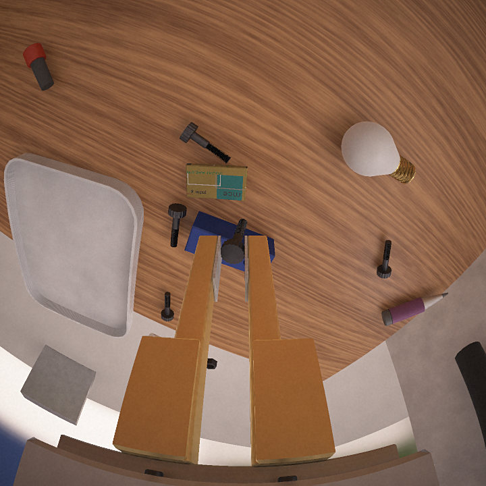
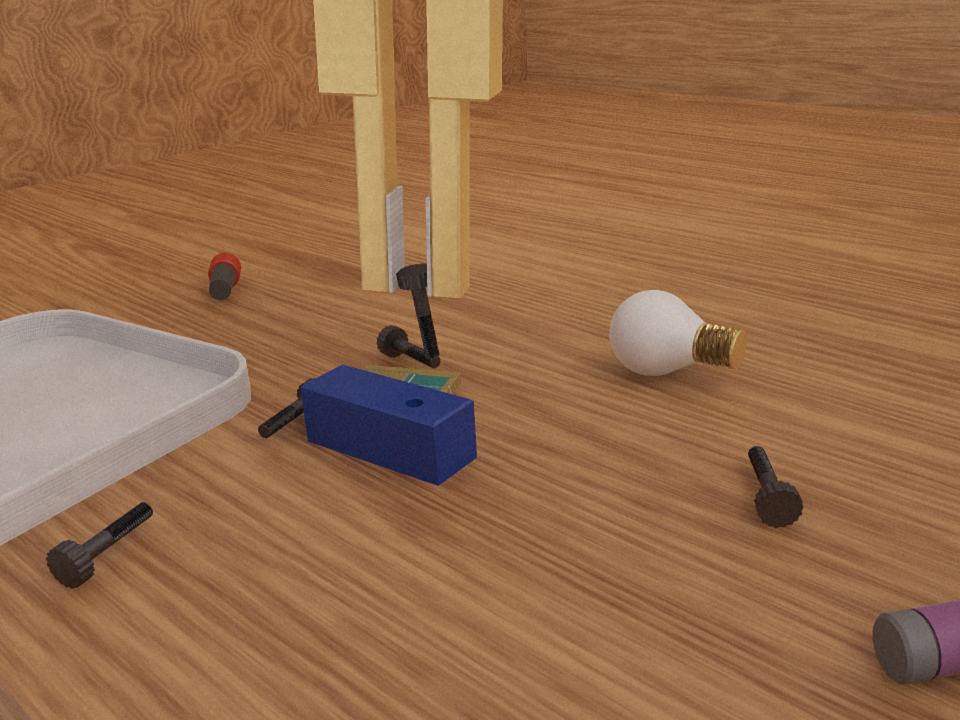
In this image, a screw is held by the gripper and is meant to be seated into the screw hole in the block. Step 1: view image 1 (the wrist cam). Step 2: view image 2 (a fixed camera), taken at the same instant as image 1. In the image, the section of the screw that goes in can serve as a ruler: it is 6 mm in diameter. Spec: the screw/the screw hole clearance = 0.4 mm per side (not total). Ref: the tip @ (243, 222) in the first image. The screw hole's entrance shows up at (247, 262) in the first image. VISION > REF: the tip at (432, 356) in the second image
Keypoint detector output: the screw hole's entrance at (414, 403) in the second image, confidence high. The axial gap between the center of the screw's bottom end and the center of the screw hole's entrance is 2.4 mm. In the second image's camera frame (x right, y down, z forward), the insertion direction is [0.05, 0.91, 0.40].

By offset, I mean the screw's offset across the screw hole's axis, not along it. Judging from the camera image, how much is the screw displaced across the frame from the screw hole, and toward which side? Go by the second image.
8.5 mm toward the right

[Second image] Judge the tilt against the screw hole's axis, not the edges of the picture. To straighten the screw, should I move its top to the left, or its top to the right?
Top to the right

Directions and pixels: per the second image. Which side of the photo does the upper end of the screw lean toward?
The left.

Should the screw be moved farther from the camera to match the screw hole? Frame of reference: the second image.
No
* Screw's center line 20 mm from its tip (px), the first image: (237, 238)
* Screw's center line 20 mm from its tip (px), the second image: (422, 309)
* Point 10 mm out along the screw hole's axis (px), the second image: (411, 378)
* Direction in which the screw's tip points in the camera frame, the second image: [0.17, 0.90, 0.40]
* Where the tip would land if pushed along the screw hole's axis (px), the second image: (433, 361)
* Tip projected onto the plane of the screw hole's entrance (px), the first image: (243, 220)

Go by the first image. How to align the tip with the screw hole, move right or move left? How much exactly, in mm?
5.6 mm right
